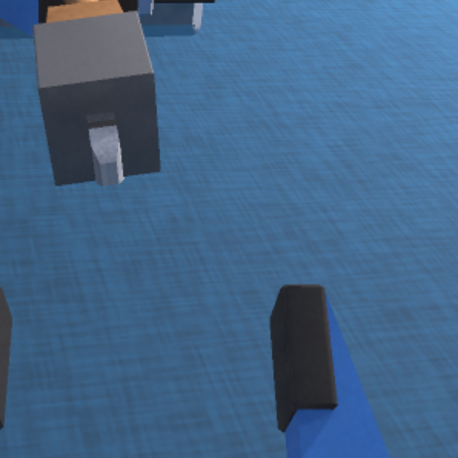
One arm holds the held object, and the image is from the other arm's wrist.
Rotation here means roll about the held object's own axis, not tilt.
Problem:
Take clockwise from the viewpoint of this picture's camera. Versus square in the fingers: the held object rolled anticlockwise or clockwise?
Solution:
Anticlockwise
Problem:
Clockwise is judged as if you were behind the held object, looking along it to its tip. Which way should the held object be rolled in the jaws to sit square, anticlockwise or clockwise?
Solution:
Anticlockwise
